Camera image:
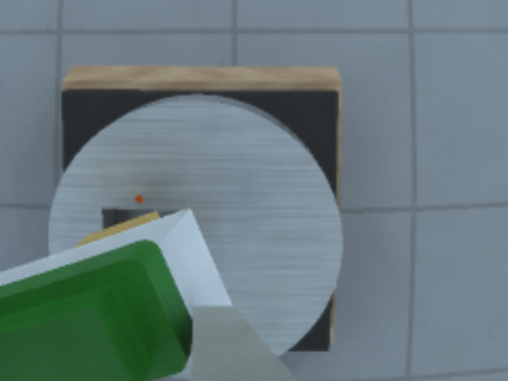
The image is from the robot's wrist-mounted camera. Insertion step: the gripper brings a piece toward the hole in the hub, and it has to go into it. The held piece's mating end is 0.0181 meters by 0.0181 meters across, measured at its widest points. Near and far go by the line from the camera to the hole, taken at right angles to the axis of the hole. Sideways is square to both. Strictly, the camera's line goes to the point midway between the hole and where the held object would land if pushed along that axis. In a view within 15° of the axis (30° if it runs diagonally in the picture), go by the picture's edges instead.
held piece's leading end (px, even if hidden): (138, 256)
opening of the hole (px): (140, 246)
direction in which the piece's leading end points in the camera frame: [0.16, -0.02, 0.99]
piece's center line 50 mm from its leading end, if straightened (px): (92, 347)
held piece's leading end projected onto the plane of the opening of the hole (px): (145, 241)
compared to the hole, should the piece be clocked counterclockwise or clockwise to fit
clockwise
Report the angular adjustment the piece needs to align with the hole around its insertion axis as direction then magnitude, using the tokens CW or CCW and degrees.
CW 23
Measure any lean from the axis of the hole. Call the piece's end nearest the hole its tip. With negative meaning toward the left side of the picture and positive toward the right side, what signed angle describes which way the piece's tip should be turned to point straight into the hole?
-5°
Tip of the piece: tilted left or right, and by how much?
Right by 5°
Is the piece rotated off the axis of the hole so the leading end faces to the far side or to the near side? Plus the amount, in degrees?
near side, 3°
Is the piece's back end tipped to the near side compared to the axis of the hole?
no
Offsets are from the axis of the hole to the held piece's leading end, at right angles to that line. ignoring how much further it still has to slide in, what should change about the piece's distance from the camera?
make it farther
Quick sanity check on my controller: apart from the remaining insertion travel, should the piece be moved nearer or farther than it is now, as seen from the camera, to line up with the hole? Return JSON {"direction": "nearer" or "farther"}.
{"direction": "farther"}
